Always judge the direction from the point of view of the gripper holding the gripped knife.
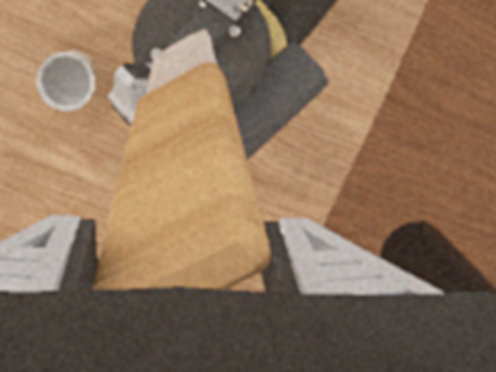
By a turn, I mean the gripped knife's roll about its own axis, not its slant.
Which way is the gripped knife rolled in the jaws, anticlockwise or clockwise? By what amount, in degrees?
31 degrees anticlockwise
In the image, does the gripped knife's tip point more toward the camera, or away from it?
Away
